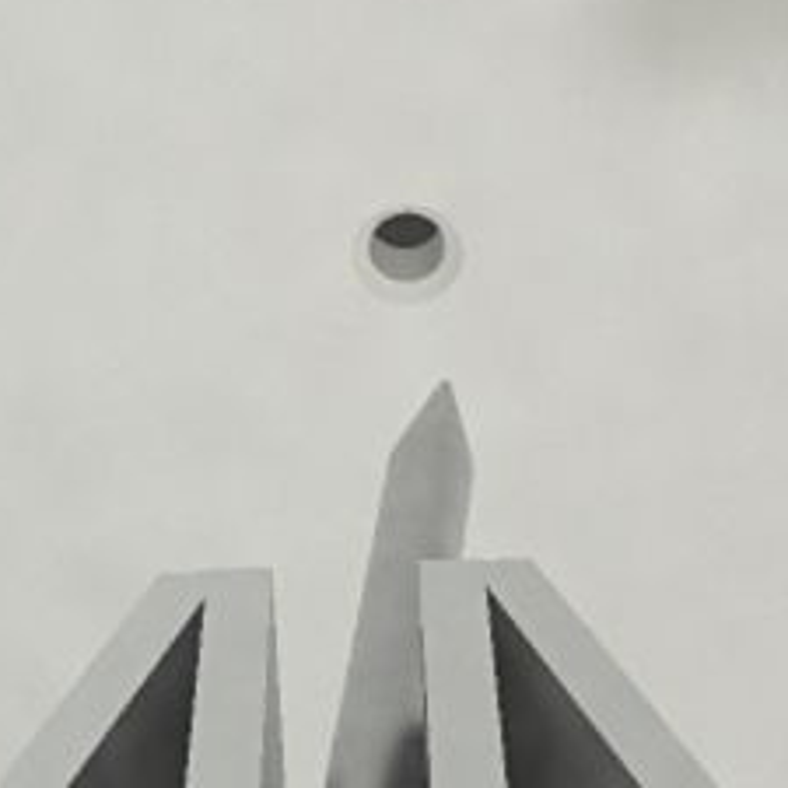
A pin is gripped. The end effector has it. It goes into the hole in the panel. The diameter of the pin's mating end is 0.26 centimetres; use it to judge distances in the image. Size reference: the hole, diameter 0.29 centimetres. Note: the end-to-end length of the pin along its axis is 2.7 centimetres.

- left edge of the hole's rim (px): (368, 257)
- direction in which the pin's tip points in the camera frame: [0.11, -0.47, 0.88]
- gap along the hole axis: 15 mm
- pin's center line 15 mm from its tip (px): (382, 746)
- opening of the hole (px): (407, 255)
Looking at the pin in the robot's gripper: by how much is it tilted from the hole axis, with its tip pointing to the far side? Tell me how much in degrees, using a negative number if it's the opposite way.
-7
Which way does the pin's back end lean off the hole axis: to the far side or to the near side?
far side
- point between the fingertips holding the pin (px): (353, 734)
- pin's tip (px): (445, 384)
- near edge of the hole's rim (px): (405, 220)
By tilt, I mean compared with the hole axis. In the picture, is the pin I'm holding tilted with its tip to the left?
No
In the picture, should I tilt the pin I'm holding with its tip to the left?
Yes
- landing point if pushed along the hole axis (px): (429, 174)
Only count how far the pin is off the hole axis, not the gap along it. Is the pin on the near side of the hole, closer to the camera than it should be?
Yes
